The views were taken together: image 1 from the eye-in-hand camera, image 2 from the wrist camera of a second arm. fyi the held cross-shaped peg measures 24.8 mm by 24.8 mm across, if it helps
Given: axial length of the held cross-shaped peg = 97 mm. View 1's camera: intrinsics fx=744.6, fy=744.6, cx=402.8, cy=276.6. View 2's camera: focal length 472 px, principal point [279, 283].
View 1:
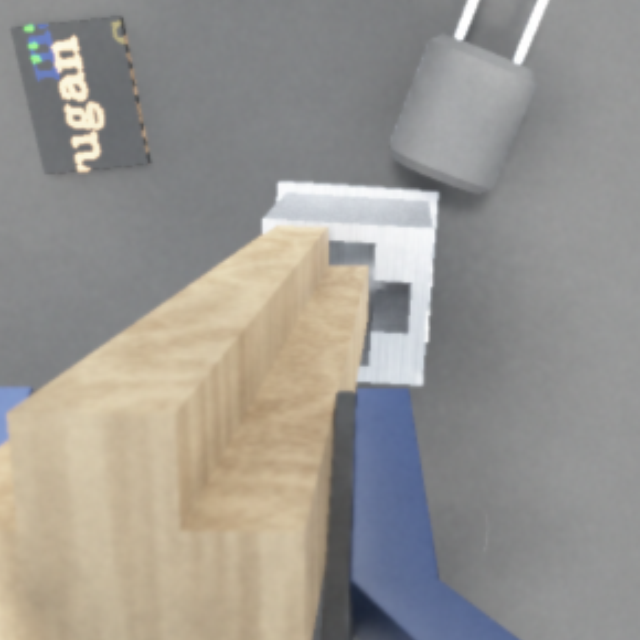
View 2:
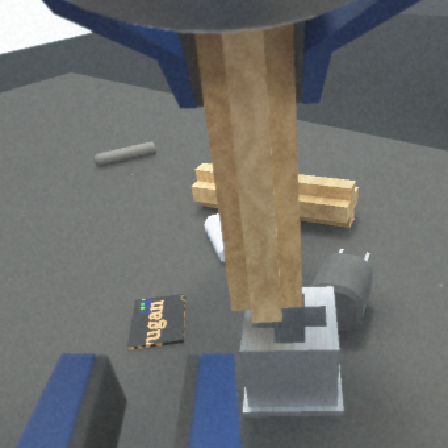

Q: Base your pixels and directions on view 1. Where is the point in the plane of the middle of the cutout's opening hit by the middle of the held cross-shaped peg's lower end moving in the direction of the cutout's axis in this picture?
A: [305, 284]
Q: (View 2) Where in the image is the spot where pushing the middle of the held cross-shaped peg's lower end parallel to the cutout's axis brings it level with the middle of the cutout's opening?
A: [268, 310]
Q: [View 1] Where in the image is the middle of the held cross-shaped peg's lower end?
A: [302, 290]
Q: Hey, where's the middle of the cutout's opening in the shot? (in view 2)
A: [289, 316]
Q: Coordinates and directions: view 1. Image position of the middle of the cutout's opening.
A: [345, 304]
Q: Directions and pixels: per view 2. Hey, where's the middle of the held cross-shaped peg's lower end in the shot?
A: [267, 301]
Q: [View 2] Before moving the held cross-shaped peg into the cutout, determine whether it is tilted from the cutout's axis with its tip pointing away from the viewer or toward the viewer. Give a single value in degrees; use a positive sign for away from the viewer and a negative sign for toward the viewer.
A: -6
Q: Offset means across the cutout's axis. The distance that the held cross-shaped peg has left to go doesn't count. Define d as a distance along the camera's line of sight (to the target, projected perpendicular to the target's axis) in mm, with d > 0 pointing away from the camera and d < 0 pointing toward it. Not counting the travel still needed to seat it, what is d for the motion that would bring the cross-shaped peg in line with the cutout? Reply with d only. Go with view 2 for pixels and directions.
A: -4
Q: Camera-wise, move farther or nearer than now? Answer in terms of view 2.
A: Nearer
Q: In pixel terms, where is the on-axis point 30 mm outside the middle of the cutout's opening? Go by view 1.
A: [331, 365]
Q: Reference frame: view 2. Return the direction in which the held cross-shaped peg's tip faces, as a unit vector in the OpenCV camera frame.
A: [0.05, 0.85, 0.53]
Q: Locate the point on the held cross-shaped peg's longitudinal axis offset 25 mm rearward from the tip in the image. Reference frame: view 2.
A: [262, 237]
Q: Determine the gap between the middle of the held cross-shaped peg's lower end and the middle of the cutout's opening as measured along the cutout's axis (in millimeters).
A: 4 mm
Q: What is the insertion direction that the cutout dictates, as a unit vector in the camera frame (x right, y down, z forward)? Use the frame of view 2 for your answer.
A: [0.06, 0.79, 0.62]
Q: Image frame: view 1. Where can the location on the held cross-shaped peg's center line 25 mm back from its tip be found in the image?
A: [282, 322]
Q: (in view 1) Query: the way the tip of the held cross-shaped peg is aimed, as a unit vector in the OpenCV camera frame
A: [-0.01, -0.18, 0.98]
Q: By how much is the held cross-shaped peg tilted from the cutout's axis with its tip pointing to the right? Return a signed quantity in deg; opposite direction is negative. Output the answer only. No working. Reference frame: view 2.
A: 0
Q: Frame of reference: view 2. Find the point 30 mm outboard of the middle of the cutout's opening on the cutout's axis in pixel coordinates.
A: [285, 245]
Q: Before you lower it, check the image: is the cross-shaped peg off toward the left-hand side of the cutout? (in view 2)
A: Yes
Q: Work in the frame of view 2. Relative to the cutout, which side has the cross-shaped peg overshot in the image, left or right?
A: Left
